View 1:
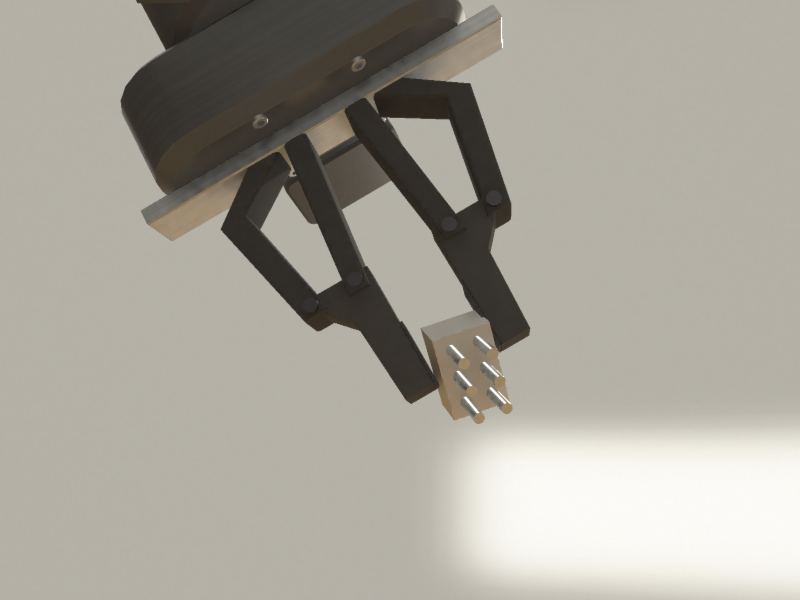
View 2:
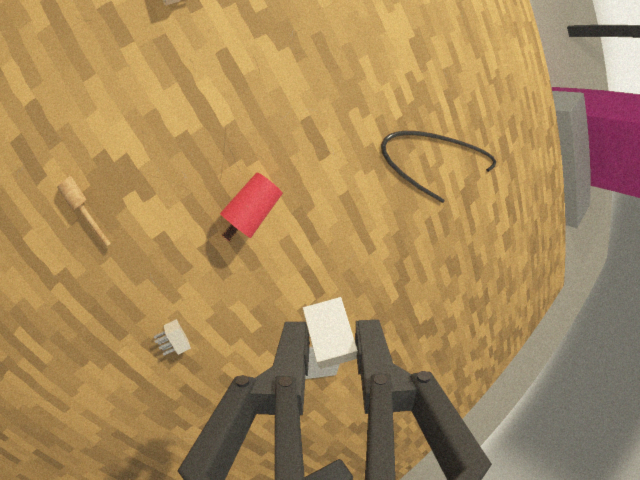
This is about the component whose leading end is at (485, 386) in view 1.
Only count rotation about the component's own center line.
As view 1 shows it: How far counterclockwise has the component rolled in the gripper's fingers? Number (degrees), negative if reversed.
-13.7
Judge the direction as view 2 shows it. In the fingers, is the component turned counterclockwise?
yes
